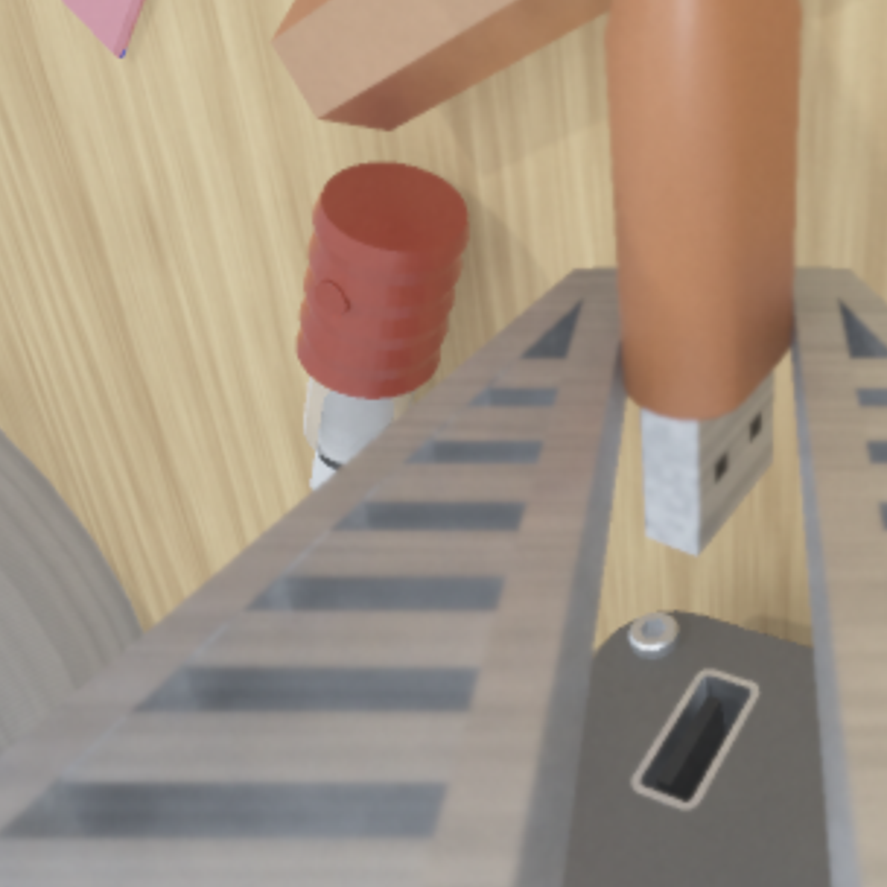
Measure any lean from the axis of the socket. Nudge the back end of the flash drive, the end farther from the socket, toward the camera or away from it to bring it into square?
Away from it
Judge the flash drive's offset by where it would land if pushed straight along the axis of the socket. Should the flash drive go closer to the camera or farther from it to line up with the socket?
Farther
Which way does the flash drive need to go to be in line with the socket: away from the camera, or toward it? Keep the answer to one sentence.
It needs to go away from the camera.
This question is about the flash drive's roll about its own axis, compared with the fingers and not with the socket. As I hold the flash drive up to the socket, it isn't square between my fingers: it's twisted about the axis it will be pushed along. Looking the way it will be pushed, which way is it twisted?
Clockwise
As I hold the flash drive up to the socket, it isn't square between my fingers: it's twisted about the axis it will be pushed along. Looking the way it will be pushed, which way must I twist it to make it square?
Counterclockwise
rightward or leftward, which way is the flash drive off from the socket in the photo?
rightward
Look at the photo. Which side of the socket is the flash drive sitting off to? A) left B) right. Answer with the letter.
B
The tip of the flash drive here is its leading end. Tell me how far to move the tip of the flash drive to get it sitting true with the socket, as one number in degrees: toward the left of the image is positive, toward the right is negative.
-5.0°
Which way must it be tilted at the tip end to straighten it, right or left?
right
